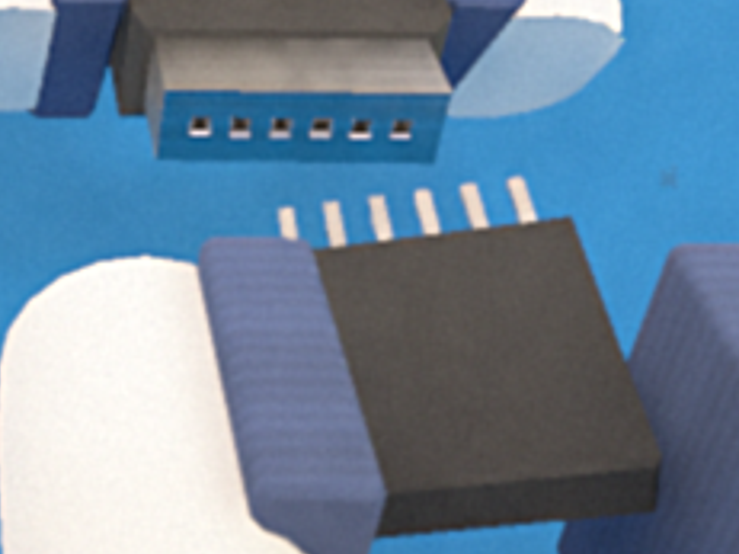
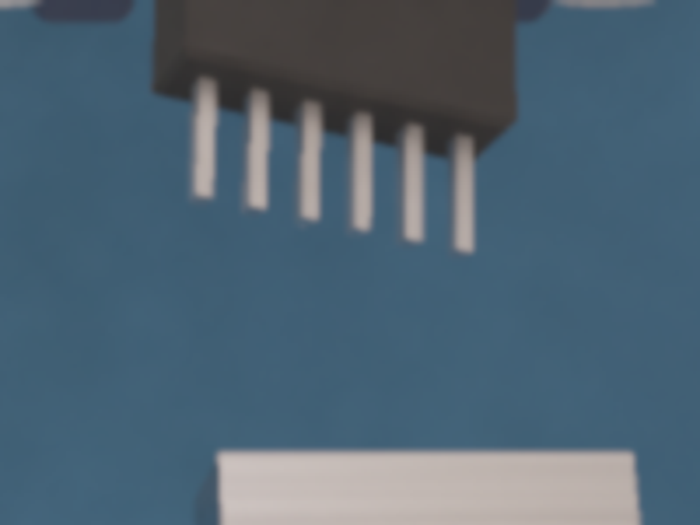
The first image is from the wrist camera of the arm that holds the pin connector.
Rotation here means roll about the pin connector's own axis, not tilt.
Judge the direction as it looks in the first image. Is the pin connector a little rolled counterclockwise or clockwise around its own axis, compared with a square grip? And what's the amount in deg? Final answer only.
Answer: Counterclockwise, 13°

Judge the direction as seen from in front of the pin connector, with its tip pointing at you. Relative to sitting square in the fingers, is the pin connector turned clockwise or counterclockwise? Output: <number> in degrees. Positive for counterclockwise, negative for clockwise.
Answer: -13

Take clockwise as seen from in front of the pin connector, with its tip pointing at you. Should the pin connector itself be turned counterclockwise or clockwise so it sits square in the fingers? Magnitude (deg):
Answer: Counterclockwise, 13°

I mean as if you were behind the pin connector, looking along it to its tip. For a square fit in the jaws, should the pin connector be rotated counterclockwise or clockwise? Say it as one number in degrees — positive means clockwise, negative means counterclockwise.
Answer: 13
